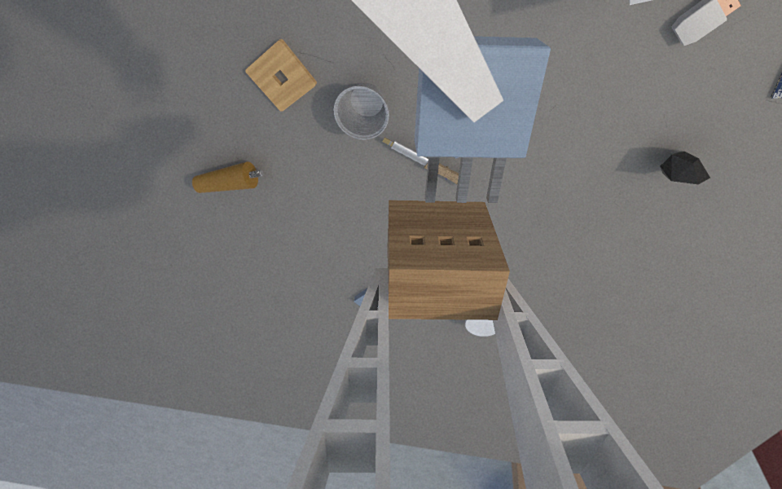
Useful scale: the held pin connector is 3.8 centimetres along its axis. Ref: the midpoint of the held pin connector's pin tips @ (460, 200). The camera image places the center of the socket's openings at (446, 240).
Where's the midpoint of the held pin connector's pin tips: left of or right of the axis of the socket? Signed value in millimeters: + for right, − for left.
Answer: 2.3
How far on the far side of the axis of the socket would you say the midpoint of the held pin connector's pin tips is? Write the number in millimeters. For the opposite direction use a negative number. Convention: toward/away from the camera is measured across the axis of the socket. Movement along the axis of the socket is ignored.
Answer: -0.2
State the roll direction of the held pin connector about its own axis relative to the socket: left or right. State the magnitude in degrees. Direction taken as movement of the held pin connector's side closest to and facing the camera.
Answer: right, 1 deg
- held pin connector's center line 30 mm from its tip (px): (478, 79)
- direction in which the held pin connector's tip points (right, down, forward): [-0.03, 0.80, 0.59]
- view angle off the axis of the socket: 55 deg
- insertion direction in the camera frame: [-0.03, 0.80, 0.59]
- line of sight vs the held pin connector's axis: 60 deg
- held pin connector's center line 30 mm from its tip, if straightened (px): (478, 79)
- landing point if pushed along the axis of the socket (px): (454, 242)
